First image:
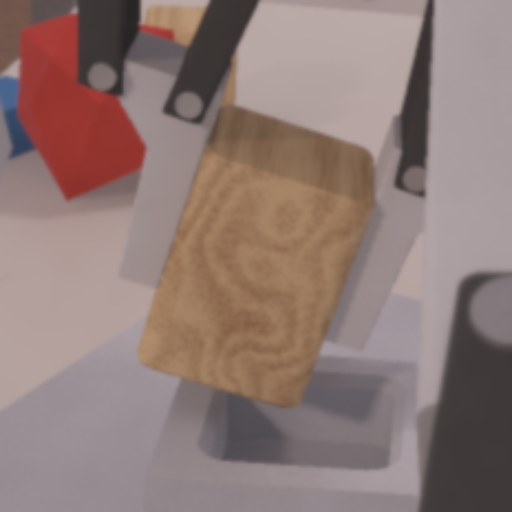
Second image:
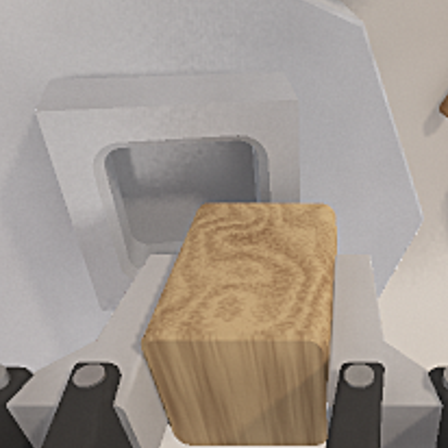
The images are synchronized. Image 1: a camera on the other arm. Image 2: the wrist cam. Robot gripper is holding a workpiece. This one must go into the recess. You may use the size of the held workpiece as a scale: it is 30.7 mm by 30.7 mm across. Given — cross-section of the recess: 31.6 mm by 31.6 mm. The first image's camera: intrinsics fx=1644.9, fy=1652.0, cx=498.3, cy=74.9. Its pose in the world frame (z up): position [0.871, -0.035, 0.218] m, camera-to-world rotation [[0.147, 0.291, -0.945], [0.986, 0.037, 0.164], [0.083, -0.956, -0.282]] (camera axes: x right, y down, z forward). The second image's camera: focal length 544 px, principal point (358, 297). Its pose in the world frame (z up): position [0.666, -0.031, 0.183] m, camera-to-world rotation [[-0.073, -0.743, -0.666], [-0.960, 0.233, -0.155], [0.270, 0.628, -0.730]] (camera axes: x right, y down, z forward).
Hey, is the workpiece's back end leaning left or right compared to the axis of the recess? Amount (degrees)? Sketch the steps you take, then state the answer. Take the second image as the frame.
Leading end at (272, 258)
30 mm back along its center line: (253, 350)
If it were straight, that would be at (296, 346)
The difference has a component of 42.4 px left
At about 5.23 px/mm, that's 42.4 / 5.23 = 8.1 mm
Its back end leans asin(8.1 / 30) = 16° that way, so its leading end points right
Final answer: left, 16°

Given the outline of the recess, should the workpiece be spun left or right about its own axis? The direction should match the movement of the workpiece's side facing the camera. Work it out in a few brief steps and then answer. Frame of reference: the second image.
Across its leading end, its midline runs from (210, 258) to (333, 258)
Matched to the recess, that would run from (210, 255) to (333, 260)
So it's rolled about 3° left
Final answer: right

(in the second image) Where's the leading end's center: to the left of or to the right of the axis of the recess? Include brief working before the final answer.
Leading end at (272, 258), recess at (192, 214)
Gap along the axis ≈ 6.7 mm
Pushed straight in, it lands at (268, 242)
Its miss has a component of 69.6 px right
Scale that way ≈ 4.36 px/mm
Offset = 69.6 / 4.36 = 16.0 mm
Final answer: right

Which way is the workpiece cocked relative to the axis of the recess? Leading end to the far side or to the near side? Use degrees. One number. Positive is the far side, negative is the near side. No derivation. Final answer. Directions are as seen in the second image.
0

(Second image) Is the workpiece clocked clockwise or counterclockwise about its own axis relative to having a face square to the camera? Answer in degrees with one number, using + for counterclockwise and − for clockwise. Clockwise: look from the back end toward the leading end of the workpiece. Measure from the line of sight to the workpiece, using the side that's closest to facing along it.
15

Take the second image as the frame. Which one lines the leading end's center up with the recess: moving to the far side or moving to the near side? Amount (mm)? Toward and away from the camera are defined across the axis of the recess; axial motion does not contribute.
near side, 10.7 mm
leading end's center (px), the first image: (224, 351)
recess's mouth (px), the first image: (306, 415)
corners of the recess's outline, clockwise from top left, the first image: (231, 370), (396, 381), (388, 466), (205, 453)
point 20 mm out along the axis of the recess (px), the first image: (311, 314)
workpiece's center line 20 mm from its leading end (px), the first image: (257, 257)
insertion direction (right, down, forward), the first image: [-0.08, 0.96, 0.28]
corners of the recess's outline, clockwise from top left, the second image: (98, 153), (258, 143), (266, 262), (132, 278)
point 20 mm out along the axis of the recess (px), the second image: (196, 266)
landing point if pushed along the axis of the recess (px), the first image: (222, 384)
